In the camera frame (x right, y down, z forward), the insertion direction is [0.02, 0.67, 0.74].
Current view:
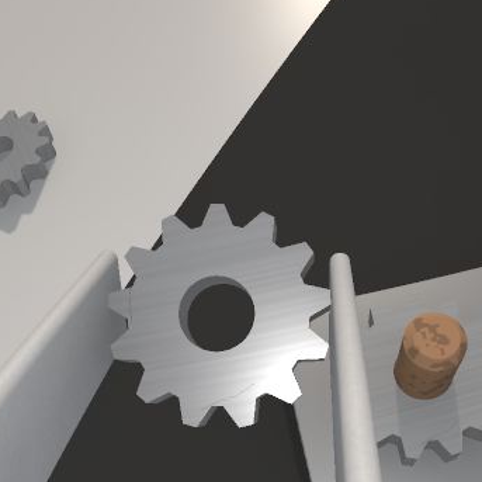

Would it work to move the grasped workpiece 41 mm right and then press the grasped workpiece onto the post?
Not yet. Tilt the grasped workpiece's upper end 19° away from the camera, pivoting on its leading end. Then make that move, and guide it straight on.

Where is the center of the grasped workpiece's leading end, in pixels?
(222, 319)

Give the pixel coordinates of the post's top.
(437, 337)

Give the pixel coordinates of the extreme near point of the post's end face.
(438, 359)

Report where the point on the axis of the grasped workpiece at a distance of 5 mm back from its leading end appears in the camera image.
(218, 315)

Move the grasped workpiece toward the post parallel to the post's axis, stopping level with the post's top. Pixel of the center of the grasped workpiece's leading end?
(227, 334)

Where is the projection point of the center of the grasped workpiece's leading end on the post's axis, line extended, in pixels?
(443, 321)

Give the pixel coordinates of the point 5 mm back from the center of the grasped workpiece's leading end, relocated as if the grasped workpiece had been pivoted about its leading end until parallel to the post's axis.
(218, 306)
